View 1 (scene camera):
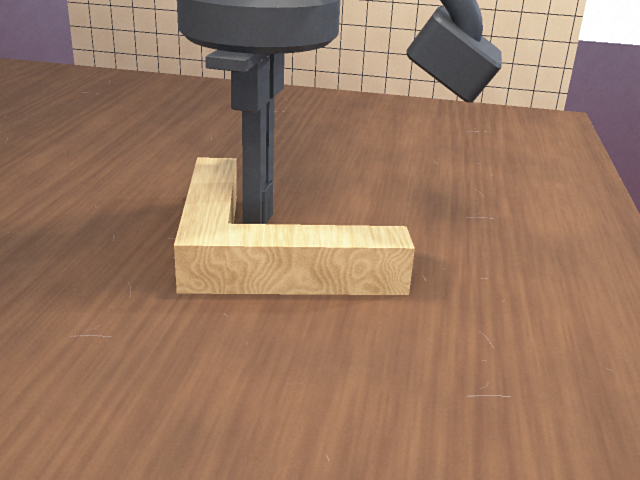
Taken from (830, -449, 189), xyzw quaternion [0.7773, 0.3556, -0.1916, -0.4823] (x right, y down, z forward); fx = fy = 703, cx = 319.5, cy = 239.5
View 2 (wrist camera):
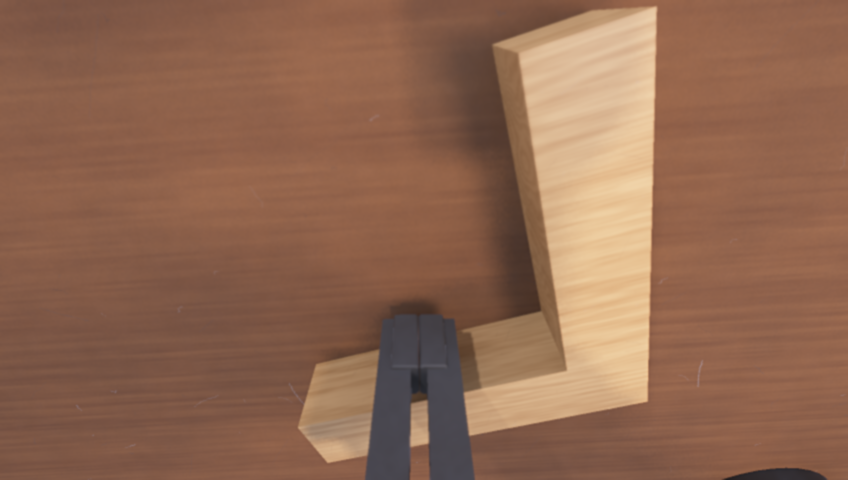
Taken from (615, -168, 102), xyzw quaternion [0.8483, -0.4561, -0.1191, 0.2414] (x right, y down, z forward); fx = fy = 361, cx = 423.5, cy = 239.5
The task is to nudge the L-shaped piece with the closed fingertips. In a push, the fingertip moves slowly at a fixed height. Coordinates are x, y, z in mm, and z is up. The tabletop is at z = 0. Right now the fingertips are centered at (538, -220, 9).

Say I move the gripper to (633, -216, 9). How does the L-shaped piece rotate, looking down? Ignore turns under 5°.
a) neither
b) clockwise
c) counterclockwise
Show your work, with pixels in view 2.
The push goes from (418, 327) to (623, 79).
In view 2, it goes mostly up.
The center of mass is at (506, 319). Projected to the push's height, it's at (503, 309).
The push's line passes left of the center of mass.
Pushing up, left of the center of mass, turns it clockwise.
Answer: b
